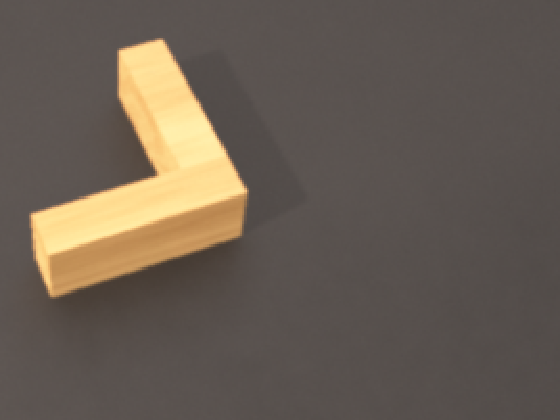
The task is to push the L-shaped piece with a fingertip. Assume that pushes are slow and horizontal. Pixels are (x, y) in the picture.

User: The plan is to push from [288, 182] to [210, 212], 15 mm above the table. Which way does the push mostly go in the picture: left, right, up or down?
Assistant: left

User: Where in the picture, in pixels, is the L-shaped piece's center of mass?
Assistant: [154, 178]

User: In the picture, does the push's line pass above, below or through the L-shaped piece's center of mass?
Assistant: Below it

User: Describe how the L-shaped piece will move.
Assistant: It slides, and turns clockwise by about 25° (seen from above).
